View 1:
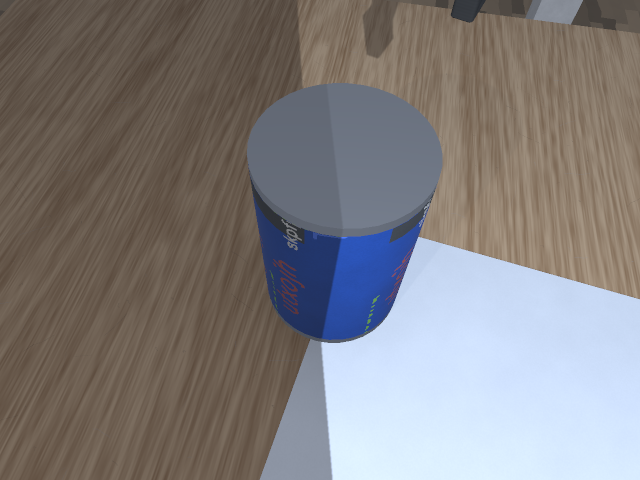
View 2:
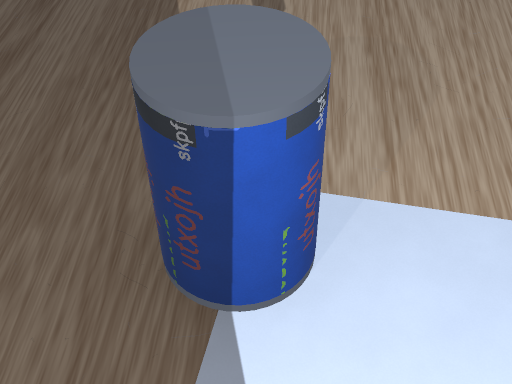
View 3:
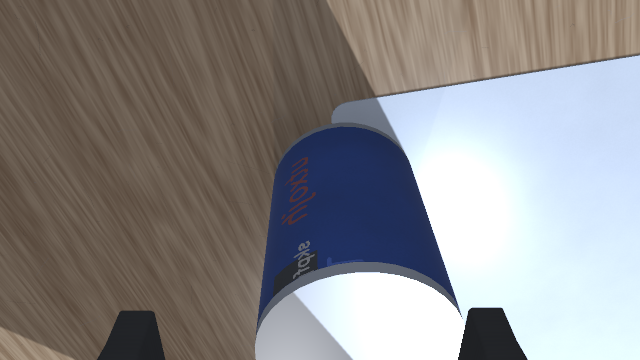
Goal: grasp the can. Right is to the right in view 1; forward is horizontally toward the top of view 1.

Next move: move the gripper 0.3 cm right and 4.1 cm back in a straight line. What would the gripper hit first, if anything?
Nothing
